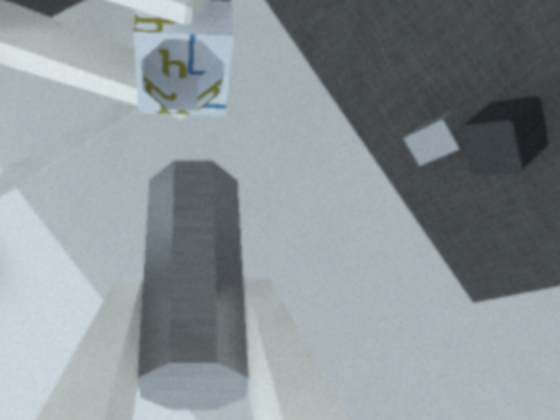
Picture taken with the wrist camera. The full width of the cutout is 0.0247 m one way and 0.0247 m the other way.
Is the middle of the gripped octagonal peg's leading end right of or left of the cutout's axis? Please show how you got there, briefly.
Leading end at (193, 193), cutout at (182, 77)
Gap along the axis ≈ 47.4 mm
Pushed straight in, it lands at (194, 73)
Its miss has a component of 11.4 px right
Scale that way ≈ 3.32 px/mm
Offset = 11.4 / 3.32 = 3.4 mm
=> right

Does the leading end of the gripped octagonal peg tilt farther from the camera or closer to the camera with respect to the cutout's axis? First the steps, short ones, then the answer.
Leading end at (193, 193)
50 mm back along its center line: (193, 363)
If it were straight, that would be at (192, 368)
The difference has a component of 4.8 px closer to the camera
At about 1.98 px/mm, that's 4.8 / 1.98 = 2.4 mm
Its back end leans asin(2.4 / 50) = 3° that way, so its leading end points farther from the camera
=> farther

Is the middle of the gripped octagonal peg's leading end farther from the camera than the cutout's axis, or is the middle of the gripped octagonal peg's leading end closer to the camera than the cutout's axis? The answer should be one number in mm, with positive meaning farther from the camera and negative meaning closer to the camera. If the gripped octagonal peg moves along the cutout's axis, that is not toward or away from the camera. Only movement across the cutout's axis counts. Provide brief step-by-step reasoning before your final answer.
Leading end at (193, 193), cutout at (182, 77)
Gap along the axis ≈ 47.4 mm
Pushed straight in, it lands at (194, 73)
Its miss has a component of 3.3 px closer to the camera
Scale that way ≈ 2.87 px/mm
Offset = 3.3 / 2.87 = 1.1 mm
=> -1.1

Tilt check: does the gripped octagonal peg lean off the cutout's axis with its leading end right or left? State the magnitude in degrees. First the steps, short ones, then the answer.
Leading end at (193, 193)
50 mm back along its center line: (193, 363)
If it were straight, that would be at (192, 368)
The difference has a component of 0.4 px right
At about 4.65 px/mm, that's 0.4 / 4.65 = 0.1 mm
Its back end leans asin(0.1 / 50) = 0° that way
=> 0 degrees

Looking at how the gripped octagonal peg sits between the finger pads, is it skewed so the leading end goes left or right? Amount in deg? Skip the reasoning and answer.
0 degrees

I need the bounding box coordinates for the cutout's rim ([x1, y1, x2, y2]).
[141, 38, 224, 110]

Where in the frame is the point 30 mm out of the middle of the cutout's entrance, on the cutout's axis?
(181, 148)

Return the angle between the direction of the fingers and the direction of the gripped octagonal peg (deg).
34

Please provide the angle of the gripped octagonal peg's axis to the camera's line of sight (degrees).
45
